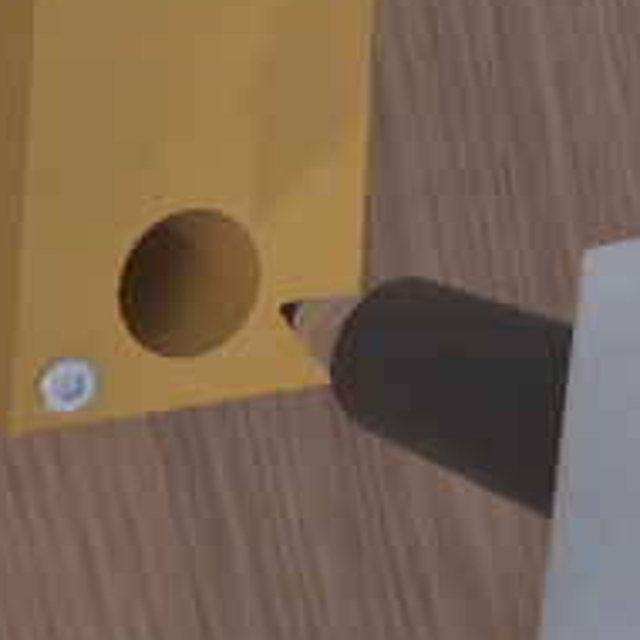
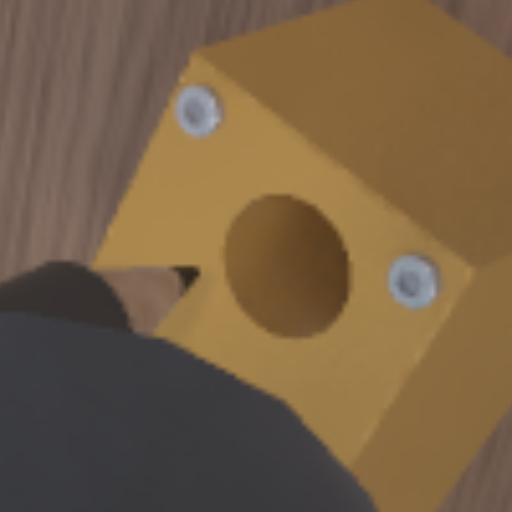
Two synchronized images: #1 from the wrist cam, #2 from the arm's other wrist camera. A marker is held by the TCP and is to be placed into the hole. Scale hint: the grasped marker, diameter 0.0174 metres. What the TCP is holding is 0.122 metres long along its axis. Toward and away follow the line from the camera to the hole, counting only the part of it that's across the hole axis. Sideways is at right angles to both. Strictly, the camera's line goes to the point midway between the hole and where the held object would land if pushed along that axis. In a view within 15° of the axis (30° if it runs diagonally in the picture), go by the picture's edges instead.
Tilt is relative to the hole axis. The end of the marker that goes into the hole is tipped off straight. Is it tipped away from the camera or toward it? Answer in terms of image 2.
away
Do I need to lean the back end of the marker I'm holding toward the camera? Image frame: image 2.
No.
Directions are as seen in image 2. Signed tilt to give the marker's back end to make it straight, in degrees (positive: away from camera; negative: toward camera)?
+4°
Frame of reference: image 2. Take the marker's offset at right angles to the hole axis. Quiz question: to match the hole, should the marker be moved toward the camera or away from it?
Toward it
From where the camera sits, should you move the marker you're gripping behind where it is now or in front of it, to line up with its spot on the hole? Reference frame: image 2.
In front
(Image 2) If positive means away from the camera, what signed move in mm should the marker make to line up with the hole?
-0.8 mm
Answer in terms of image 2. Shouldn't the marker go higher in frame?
No
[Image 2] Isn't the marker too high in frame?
Yes
